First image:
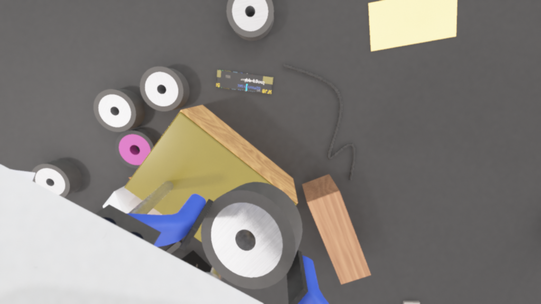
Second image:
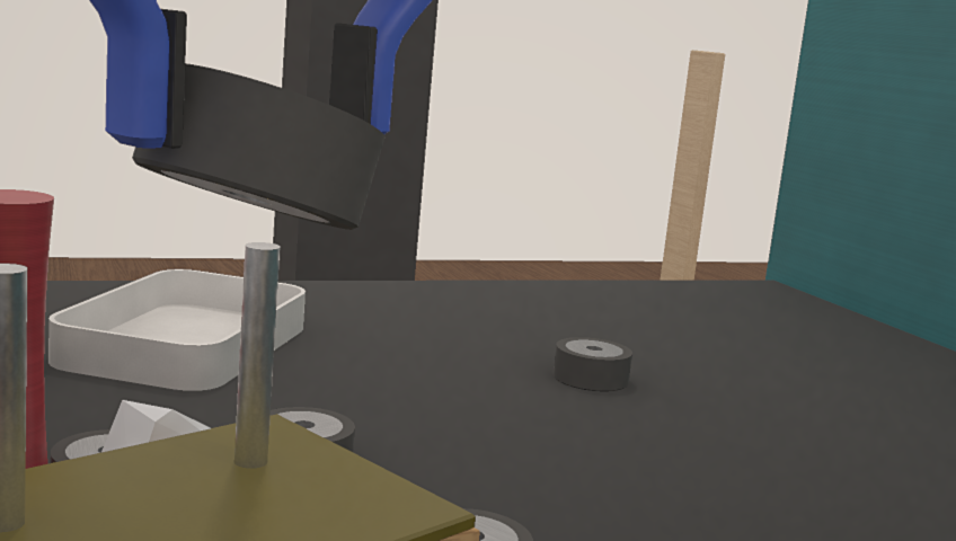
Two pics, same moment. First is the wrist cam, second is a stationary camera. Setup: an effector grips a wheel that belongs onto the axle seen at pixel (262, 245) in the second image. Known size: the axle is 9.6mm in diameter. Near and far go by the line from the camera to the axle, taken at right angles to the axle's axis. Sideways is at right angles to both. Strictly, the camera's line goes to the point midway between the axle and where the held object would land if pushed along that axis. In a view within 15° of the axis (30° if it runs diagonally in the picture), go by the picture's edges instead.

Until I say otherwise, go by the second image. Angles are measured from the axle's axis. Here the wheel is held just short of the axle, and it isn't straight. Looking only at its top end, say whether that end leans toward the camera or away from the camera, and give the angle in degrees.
Away from the camera, 13°
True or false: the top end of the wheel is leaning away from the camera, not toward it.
True
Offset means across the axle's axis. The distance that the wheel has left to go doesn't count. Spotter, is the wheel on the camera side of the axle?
Yes
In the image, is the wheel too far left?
Yes
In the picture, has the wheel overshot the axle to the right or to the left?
It has overshot to the left.
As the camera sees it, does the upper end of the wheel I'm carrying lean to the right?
Yes
